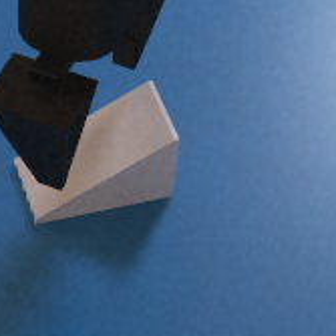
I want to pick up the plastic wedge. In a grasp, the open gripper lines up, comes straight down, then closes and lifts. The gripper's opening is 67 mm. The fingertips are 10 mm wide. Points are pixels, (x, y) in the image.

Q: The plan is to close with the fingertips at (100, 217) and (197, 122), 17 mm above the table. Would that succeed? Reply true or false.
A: false
